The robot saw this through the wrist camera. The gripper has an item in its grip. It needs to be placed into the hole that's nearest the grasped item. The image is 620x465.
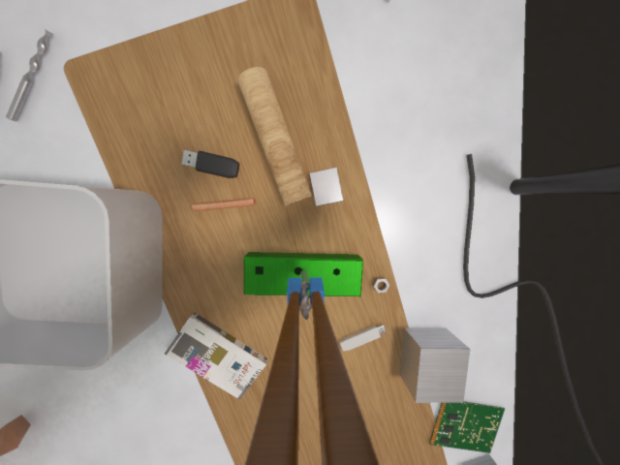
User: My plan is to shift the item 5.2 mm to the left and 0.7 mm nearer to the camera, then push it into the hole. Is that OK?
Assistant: No. Swing the item's tail end 3° further from the camera, pivoting on its leading end. Then make that move, and guide it straight in.

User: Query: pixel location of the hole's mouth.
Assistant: (298, 271)

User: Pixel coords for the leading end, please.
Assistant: (304, 273)

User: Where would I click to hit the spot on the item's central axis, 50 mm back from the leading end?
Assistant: (305, 294)

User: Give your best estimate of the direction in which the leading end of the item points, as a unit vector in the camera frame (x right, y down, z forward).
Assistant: [-0.04, -0.08, 1.00]

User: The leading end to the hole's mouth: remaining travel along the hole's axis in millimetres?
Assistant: Hard to tell from this far: probably 0 to 11 mm. A closer look would help.

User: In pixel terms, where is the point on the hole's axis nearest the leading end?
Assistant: (298, 272)

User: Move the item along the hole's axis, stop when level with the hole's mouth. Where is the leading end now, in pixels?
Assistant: (304, 272)
